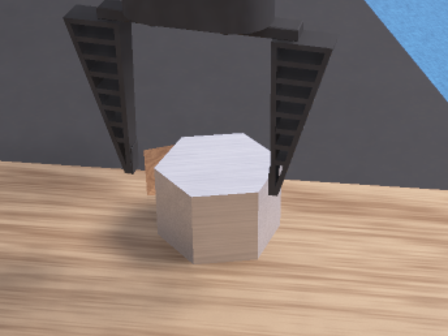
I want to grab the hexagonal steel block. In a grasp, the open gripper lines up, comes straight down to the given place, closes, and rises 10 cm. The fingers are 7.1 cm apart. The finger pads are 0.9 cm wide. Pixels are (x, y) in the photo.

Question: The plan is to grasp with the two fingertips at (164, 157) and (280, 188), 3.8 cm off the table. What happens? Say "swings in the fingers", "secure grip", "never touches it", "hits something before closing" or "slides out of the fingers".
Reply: secure grip
